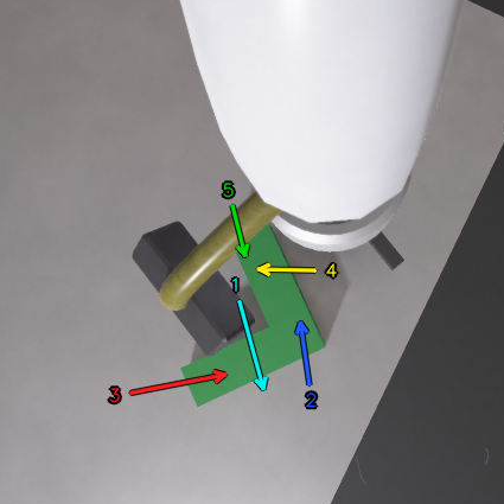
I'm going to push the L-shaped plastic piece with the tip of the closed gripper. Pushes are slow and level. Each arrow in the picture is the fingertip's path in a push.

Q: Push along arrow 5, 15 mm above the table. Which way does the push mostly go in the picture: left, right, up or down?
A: down

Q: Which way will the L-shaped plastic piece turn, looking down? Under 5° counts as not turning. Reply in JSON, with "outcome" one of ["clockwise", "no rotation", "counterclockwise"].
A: {"outcome": "no rotation"}
